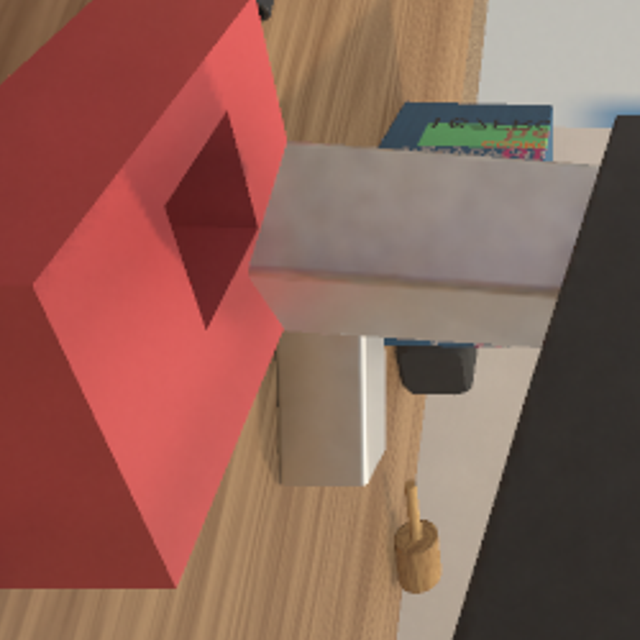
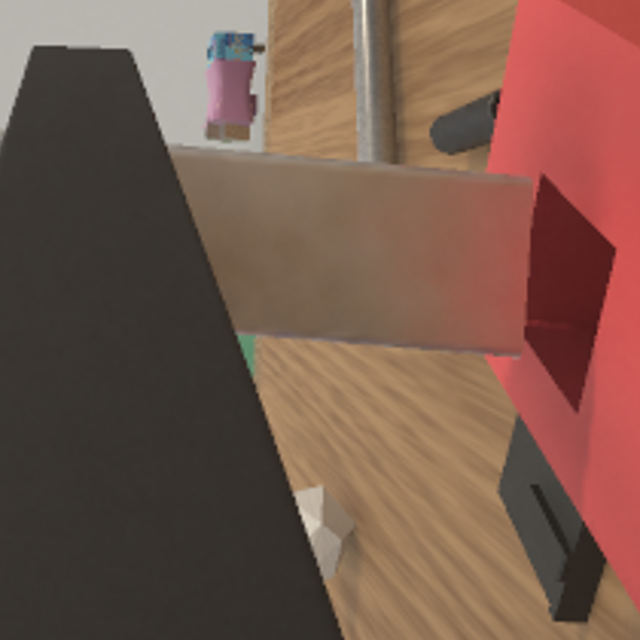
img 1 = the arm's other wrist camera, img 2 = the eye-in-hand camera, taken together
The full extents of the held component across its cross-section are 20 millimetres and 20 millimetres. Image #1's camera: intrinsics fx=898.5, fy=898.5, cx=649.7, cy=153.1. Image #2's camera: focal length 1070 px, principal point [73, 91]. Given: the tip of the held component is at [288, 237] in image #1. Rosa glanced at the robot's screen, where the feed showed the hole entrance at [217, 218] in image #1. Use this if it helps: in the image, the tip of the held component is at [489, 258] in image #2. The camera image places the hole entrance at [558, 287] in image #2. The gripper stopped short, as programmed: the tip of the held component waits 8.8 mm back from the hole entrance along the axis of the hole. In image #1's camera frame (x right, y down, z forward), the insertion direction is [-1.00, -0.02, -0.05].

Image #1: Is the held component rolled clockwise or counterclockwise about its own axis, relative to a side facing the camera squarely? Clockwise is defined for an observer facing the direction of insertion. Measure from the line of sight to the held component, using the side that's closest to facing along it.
clockwise
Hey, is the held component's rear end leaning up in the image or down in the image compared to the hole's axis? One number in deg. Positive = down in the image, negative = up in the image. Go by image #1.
3.2
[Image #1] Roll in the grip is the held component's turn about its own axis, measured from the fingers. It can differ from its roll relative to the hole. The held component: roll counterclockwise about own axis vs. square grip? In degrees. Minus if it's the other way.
30.4
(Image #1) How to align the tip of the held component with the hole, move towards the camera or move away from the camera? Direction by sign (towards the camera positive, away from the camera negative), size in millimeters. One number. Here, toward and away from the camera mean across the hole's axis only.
2.1
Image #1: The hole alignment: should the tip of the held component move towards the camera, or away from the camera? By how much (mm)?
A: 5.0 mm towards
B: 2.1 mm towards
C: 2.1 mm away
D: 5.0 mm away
B
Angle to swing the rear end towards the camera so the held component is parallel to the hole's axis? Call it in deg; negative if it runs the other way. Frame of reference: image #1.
0.3
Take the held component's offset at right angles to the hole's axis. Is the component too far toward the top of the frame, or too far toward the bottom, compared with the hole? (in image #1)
Too far toward the bottom
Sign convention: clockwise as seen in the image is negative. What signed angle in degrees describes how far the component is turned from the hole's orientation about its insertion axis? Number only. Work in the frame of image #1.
22.2
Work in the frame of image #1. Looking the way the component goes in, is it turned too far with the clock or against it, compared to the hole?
Against it
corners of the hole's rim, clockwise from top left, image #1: [227, 110], [258, 227], [206, 331], [164, 206]
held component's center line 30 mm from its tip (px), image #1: [509, 253]
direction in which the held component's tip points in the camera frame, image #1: [-1.00, -0.08, -0.05]
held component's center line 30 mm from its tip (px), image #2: [238, 237]
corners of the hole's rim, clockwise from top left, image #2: [541, 172], [616, 249], [577, 415], [511, 318]
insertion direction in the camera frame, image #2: [1.00, 0.06, -0.01]
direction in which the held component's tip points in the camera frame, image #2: [1.00, 0.09, 0.03]
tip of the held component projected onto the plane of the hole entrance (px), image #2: [563, 263]
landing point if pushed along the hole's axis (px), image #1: [222, 236]
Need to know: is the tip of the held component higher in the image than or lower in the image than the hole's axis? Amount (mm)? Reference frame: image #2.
higher, 2.9 mm
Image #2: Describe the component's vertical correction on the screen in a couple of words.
Move it down
